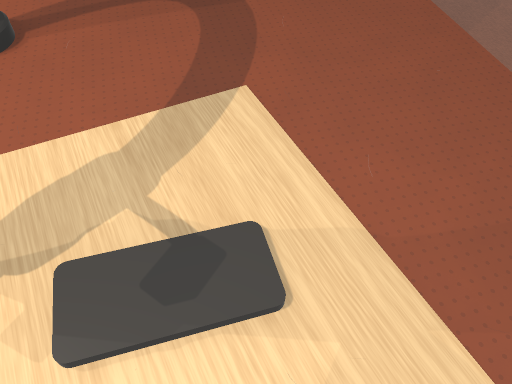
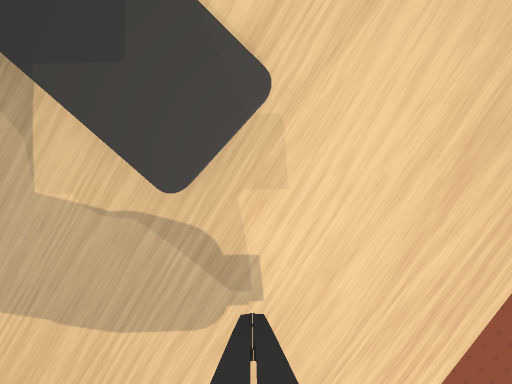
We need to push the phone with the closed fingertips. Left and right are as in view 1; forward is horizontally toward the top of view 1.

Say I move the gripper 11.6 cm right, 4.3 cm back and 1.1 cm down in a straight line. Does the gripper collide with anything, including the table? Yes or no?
Yes
